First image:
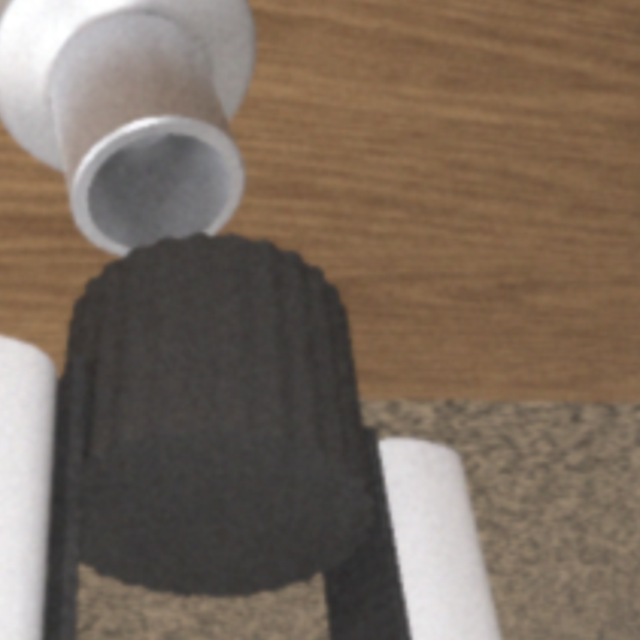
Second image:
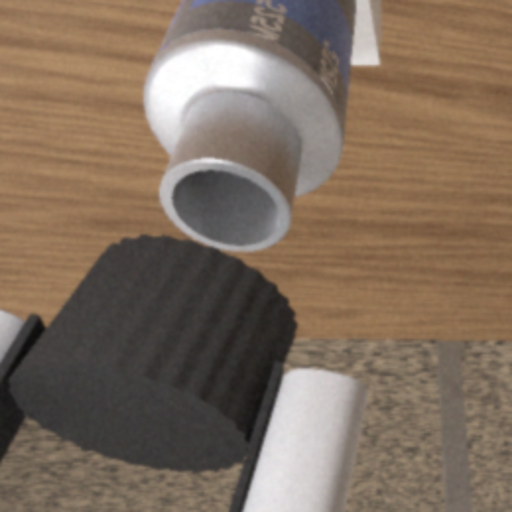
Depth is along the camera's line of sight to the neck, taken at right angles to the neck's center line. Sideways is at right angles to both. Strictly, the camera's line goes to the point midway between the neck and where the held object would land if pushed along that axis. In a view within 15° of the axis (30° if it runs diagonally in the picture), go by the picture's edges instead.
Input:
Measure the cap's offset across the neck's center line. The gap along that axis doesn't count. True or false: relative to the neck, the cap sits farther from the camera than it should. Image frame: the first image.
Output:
False
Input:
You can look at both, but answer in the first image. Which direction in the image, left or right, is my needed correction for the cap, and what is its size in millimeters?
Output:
Left, 1 mm
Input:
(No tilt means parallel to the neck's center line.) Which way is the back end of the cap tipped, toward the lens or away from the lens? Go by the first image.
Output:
Toward the lens
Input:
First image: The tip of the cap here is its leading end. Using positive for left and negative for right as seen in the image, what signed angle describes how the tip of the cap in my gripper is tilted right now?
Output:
-11°
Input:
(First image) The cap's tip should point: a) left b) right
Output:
a
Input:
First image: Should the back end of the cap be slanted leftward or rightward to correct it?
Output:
It should be slanted rightward.
